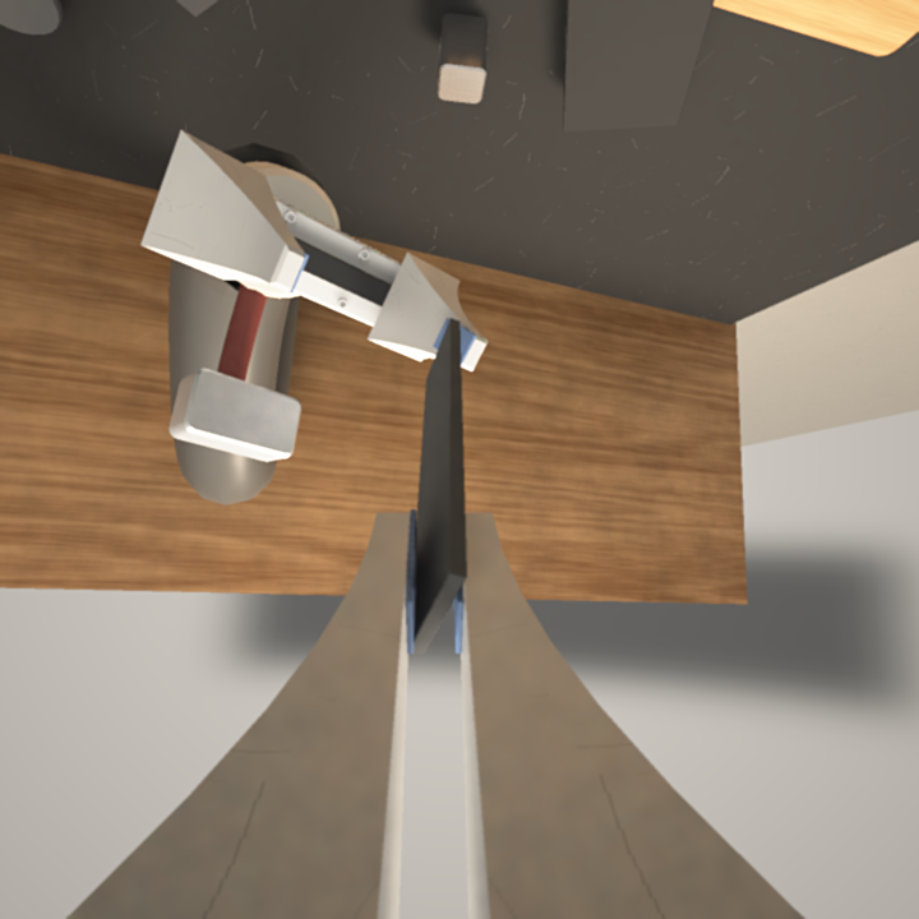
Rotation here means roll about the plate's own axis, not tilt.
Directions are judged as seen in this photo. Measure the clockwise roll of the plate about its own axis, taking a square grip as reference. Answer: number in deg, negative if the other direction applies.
19.6

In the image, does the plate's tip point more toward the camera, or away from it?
Away

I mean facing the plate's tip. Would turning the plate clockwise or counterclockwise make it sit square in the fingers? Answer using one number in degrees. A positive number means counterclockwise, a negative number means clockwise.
-19.6

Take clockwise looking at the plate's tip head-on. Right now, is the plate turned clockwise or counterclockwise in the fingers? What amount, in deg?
Counterclockwise, 19.6 deg
